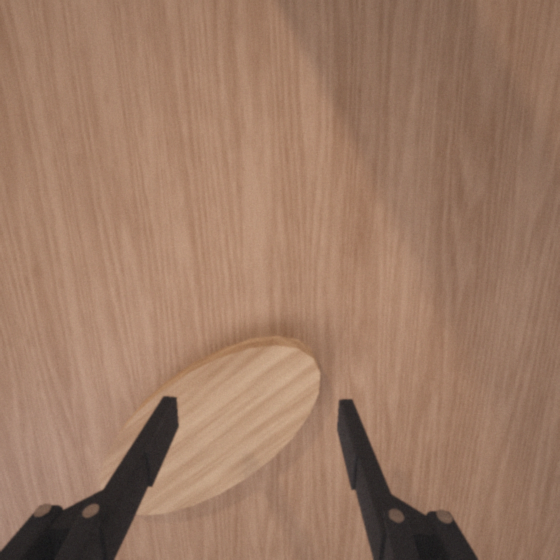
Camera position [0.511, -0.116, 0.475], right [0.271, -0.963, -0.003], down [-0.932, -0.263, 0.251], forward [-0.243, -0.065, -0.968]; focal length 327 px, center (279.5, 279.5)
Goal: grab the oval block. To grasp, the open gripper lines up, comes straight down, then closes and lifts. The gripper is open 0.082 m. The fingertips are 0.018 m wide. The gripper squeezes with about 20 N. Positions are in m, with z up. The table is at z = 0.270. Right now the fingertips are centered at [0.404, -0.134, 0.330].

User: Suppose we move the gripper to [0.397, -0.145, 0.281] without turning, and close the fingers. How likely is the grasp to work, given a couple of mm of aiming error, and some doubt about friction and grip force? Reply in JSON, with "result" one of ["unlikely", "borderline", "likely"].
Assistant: {"result": "unlikely"}

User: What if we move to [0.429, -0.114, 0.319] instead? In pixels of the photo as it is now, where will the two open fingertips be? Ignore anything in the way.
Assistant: [157, 349] and [314, 351]

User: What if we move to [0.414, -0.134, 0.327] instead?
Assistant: [183, 392] and [342, 394]

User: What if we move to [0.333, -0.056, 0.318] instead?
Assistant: [31, 467] and [171, 469]

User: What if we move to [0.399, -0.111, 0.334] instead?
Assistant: [129, 413] and [293, 416]
